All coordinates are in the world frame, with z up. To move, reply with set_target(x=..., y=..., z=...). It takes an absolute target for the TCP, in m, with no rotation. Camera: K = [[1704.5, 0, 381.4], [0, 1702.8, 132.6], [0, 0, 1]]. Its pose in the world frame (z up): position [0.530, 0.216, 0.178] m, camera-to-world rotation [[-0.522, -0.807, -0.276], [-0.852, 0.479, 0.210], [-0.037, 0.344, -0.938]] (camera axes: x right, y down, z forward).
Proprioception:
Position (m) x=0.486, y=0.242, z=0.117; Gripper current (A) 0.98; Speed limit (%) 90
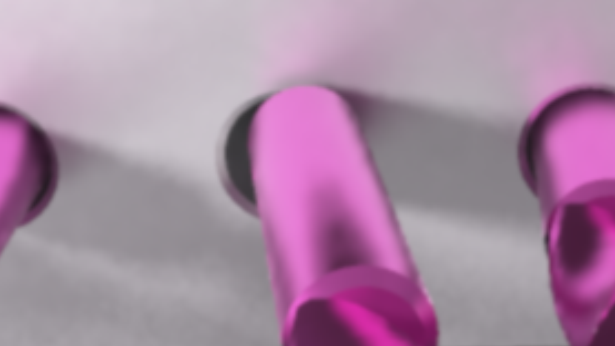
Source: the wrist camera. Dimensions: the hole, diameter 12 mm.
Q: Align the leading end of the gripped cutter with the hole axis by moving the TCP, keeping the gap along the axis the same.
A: set_target(x=0.485, y=0.245, z=0.117)
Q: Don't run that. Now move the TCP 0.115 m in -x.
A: set_target(x=0.371, y=0.242, z=0.117)
